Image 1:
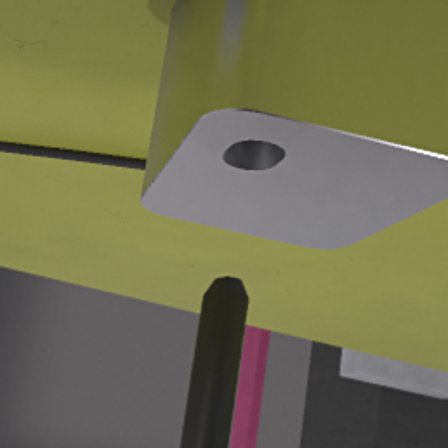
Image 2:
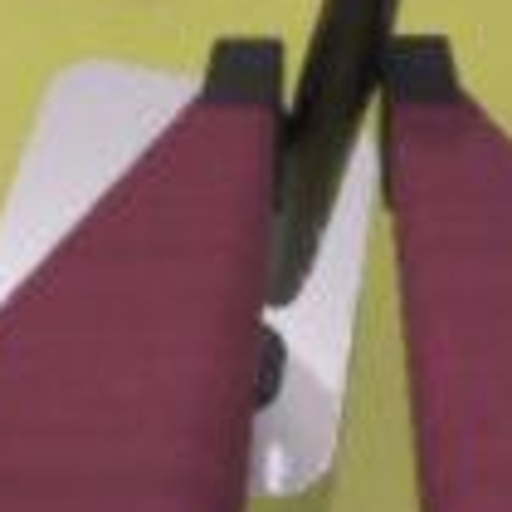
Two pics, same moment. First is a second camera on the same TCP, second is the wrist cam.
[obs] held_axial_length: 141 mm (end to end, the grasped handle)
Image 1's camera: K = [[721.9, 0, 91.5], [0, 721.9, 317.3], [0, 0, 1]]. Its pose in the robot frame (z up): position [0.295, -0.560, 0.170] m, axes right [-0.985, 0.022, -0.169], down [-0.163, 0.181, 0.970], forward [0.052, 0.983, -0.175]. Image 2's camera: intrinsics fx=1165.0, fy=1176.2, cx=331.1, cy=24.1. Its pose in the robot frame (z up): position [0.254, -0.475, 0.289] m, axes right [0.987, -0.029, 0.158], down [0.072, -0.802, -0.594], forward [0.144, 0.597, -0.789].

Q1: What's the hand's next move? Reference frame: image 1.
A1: Twist the grasped handle 17.5° counterclockwise, as seen from its back end. Then slide it straight in.
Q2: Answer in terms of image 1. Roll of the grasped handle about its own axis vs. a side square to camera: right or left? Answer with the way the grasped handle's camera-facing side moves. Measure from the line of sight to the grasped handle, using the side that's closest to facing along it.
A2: Right
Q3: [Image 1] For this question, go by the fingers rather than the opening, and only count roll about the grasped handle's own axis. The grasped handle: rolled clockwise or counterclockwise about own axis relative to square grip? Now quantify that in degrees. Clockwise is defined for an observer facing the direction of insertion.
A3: 26.9° clockwise
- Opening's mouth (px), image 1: (253, 156)
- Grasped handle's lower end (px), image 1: (228, 280)
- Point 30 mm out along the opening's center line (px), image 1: (235, 281)
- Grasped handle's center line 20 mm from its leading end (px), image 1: (215, 367)
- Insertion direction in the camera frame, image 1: [0.17, -0.97, 0.18]
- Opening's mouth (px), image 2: (247, 364)
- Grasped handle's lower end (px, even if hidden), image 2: (277, 283)
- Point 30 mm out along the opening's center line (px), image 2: (267, 290)
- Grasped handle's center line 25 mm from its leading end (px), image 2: (301, 203)
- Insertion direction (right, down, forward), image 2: [-0.16, 0.59, 0.79]
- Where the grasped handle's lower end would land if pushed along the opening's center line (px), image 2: (256, 358)
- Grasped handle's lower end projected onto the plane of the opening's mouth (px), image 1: (245, 157)
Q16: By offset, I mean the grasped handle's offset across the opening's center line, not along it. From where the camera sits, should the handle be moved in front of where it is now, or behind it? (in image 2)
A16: in front
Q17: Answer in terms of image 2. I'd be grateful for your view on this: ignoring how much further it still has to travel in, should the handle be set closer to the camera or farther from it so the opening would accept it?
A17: closer
